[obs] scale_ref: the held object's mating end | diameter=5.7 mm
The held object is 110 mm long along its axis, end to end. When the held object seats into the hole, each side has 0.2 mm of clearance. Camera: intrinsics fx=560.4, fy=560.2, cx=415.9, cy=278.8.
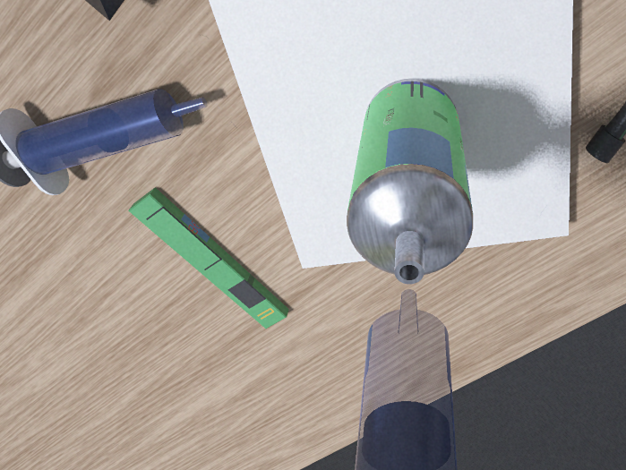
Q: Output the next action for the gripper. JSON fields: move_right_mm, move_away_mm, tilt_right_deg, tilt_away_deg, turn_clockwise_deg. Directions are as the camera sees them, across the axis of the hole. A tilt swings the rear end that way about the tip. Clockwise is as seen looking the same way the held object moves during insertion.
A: {"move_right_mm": 0.0, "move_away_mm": 0.0, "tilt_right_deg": 0, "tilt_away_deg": 0, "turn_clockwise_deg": 0}
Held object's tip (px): (408, 295)
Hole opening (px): (409, 272)
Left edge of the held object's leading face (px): (401, 294)
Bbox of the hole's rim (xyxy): [399, 264, 419, 280]
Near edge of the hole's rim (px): (409, 264)
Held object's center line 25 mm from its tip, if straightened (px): (407, 355)
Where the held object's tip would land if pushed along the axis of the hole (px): (409, 272)
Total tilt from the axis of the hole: 0 deg
